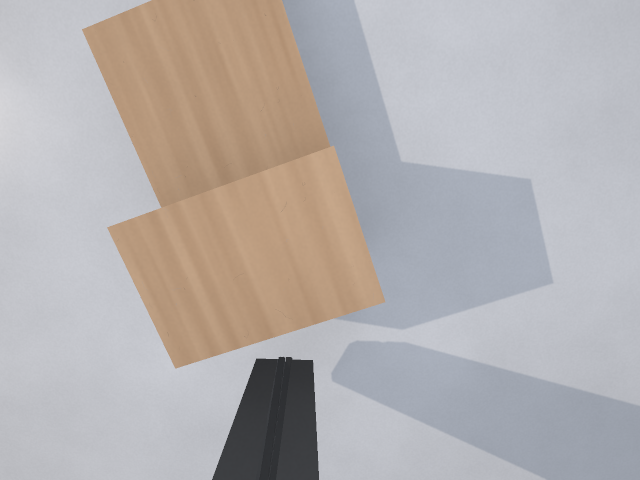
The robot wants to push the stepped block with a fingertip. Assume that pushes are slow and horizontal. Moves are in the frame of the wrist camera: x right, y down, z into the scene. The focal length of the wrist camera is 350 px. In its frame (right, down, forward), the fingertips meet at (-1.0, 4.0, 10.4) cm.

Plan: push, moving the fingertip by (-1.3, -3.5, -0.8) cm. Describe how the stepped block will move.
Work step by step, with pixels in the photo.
The push goes from (286, 374) to (238, 257).
In the photo, it goes mostly up.
The center of mass is at (248, 193).
The push's line passes left of the center of mass.
Pushing up, left of the center of mass, turns it clockwise.
Answer: It slides, and turns clockwise by about 15° (seen from above).

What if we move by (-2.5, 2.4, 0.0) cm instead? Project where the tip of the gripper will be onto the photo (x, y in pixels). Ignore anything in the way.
(203, 456)

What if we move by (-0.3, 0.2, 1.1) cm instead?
(281, 368)

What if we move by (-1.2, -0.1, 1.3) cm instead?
(254, 355)

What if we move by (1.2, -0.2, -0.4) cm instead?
(325, 372)
